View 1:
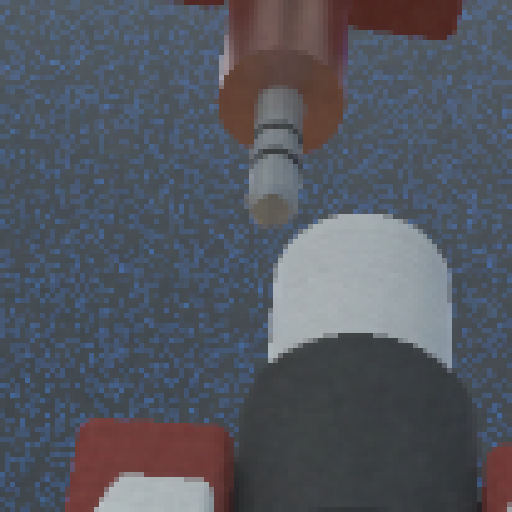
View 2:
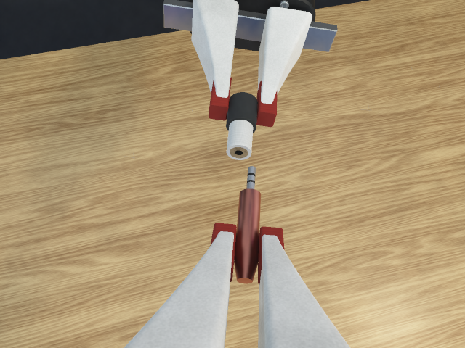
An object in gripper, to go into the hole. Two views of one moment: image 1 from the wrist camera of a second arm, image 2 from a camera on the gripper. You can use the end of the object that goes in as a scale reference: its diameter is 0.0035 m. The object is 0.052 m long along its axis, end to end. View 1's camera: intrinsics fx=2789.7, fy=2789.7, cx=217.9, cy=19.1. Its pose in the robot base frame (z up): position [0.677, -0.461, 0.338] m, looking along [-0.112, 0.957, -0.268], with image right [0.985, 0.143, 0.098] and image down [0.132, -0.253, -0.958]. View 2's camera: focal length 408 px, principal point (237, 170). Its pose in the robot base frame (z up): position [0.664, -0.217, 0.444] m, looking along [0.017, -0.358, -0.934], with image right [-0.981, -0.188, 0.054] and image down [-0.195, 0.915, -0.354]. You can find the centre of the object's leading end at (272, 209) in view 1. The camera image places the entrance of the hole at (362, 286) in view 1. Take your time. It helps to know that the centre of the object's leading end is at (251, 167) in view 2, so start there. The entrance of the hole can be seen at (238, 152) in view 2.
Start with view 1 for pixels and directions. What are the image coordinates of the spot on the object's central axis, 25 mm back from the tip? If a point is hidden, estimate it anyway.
(287, 29)
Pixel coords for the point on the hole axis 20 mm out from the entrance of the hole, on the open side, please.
(367, 127)
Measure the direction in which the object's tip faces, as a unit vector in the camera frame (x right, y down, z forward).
[-0.06, 0.48, -0.87]
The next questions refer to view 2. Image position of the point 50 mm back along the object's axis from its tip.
(245, 276)
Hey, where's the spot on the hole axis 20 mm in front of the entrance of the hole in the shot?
(235, 190)
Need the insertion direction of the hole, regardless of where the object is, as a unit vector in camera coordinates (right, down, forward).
[0.07, -0.82, 0.57]
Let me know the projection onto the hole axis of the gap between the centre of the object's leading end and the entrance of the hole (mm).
7.6 mm
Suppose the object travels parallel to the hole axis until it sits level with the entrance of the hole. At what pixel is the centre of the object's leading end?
(252, 153)
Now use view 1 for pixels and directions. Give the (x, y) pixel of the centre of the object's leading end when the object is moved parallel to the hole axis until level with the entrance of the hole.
(266, 273)
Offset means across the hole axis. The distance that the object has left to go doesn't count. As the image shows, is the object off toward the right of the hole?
No
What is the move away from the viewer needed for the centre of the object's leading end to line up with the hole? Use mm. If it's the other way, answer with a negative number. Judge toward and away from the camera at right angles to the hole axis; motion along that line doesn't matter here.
+0.6
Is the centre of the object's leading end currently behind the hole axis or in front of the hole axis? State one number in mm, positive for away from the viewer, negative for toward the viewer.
-0.6
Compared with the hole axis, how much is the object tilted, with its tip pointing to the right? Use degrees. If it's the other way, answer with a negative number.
0.0
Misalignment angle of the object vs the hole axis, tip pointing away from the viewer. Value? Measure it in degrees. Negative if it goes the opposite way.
0.0
